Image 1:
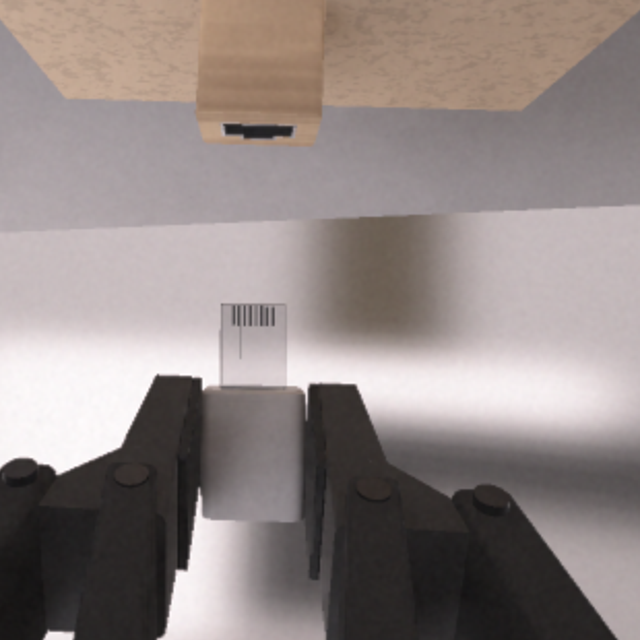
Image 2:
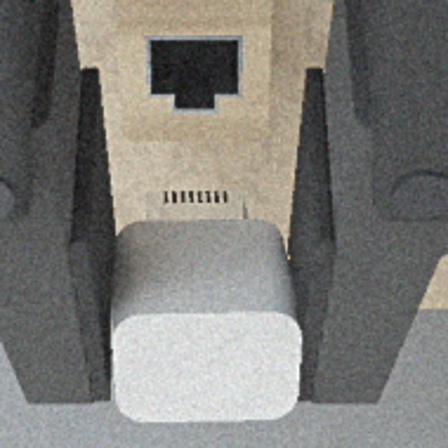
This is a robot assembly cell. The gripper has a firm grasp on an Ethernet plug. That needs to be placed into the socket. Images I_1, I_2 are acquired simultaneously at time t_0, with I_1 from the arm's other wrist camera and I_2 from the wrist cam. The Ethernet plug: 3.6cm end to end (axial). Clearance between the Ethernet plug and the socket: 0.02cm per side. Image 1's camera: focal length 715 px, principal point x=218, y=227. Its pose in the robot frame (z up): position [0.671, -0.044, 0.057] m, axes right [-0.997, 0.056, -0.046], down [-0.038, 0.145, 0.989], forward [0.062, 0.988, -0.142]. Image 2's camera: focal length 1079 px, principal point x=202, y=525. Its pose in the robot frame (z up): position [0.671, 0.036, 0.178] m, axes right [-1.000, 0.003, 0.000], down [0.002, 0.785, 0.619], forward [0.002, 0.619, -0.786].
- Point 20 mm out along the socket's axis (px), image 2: x=193, y=113
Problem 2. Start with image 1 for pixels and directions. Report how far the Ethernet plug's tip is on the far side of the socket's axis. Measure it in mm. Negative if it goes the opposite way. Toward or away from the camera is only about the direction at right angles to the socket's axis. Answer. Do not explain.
9.0
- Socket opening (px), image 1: x=258, y=130
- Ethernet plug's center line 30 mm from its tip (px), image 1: x=252, y=474
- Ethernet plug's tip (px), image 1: x=253, y=303
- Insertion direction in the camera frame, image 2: [0.00, -0.62, 0.79]
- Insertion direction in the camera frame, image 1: [0.05, -0.99, 0.14]
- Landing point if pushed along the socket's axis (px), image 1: x=259, y=143
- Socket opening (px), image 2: x=194, y=67
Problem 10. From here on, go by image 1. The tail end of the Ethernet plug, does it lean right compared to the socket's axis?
Yes
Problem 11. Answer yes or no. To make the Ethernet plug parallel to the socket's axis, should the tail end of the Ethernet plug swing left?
Yes
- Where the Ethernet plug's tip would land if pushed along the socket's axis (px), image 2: x=196, y=133
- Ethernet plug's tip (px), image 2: x=195, y=216
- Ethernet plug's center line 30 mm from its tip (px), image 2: x=204, y=336
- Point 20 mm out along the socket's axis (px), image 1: x=253, y=242
